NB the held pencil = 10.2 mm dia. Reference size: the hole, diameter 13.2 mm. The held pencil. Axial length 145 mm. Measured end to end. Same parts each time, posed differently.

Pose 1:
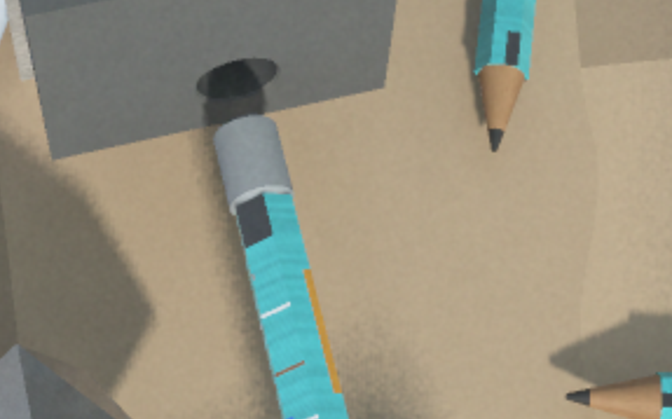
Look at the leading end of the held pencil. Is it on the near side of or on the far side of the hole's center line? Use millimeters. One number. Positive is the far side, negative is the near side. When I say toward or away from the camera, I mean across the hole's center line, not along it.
2.0
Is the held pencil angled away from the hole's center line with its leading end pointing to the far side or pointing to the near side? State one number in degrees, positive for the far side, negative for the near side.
4
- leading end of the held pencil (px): x=243, y=127

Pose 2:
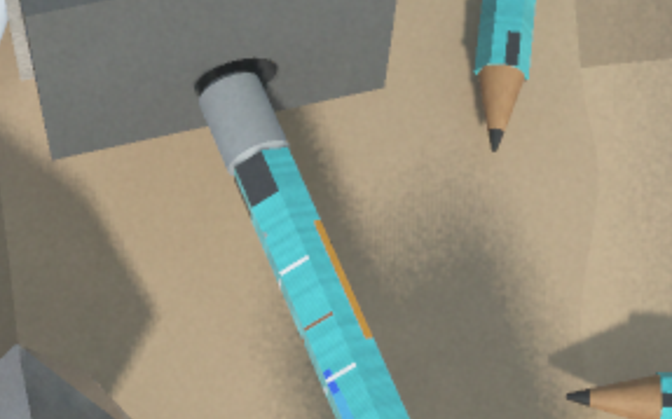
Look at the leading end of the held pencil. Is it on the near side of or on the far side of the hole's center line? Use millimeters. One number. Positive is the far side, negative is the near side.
-3.6
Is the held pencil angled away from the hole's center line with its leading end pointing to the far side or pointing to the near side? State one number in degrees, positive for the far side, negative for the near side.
-1
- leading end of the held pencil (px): x=226, y=86

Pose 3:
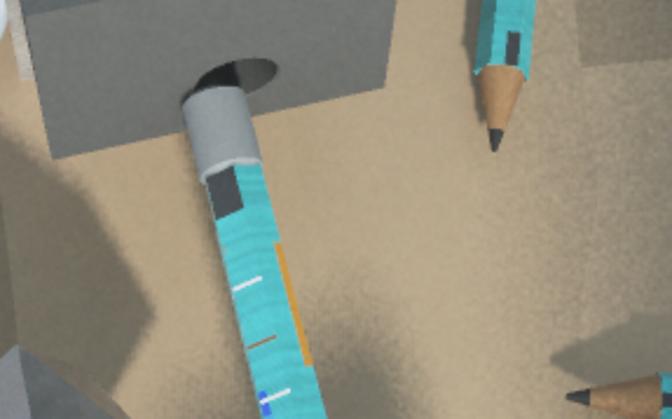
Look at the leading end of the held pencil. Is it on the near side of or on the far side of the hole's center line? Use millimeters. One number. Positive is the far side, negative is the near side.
1.6
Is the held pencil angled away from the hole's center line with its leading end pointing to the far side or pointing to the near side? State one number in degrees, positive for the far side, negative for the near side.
-1
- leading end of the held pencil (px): x=212, y=96

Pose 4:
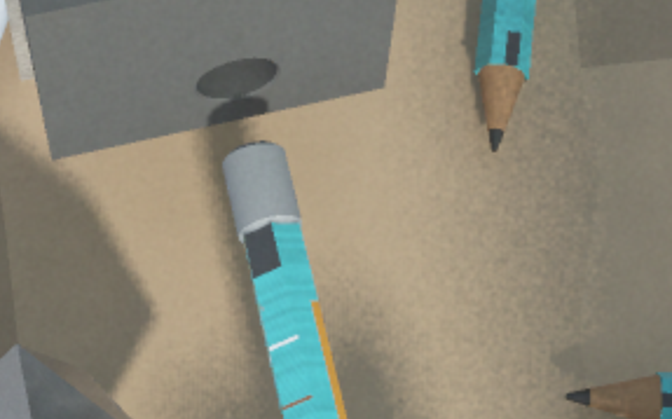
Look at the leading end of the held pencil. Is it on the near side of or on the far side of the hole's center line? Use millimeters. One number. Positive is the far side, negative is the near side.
4.7
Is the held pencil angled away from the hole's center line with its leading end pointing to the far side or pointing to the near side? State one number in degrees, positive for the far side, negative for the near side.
1
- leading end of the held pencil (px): x=252, y=153

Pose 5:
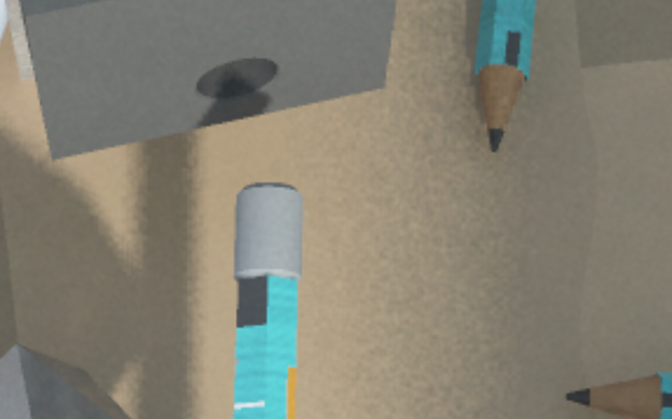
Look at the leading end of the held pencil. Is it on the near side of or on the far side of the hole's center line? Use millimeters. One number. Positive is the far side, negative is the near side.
-4.1
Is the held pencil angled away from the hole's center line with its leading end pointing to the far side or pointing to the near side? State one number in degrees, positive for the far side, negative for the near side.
-5
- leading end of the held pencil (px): x=269, y=190

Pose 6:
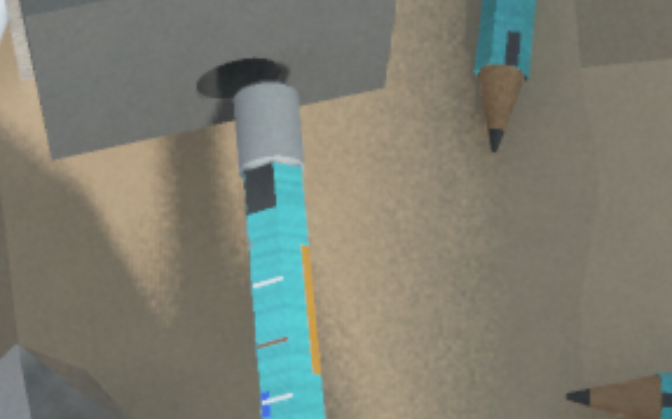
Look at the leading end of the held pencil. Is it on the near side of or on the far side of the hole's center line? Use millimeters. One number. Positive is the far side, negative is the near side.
-1.8
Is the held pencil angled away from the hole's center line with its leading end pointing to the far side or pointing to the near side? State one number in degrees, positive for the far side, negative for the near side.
2
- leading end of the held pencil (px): x=265, y=92

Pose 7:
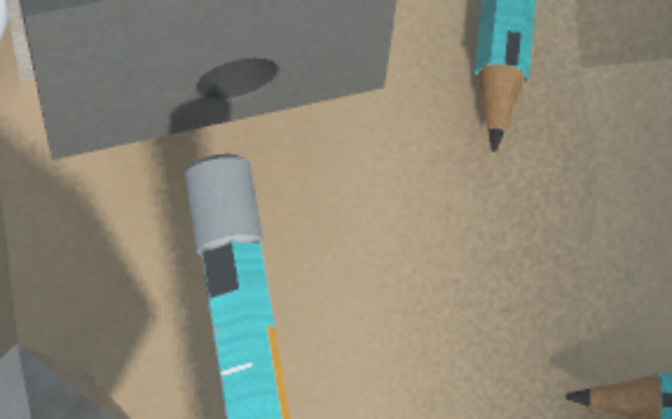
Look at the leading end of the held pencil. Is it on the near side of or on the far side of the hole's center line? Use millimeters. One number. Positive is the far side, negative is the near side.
-0.7
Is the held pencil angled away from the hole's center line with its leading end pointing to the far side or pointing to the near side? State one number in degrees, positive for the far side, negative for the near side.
-4
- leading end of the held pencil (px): x=216, y=163

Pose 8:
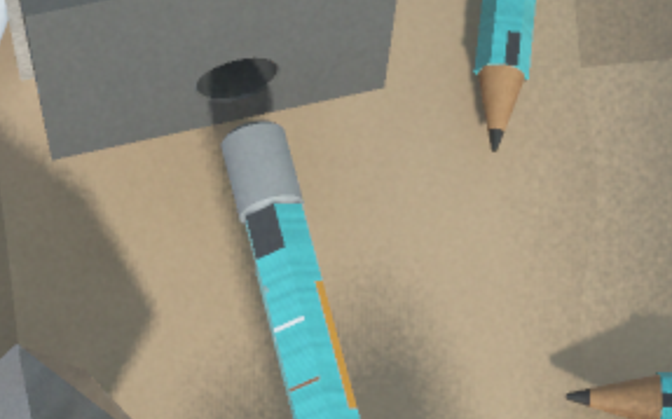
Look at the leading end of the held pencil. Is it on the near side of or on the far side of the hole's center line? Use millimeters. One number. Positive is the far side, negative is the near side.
0.0
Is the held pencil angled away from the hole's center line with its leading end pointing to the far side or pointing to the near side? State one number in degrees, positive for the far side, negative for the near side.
0
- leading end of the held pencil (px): x=251, y=133
